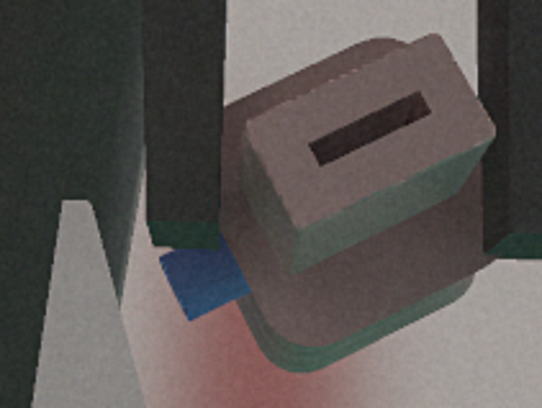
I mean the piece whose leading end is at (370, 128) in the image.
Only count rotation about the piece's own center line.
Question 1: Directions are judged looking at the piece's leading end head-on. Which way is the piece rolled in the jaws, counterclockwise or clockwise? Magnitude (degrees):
counterclockwise, 28°
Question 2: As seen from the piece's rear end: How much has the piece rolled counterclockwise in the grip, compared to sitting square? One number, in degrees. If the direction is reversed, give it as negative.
-28
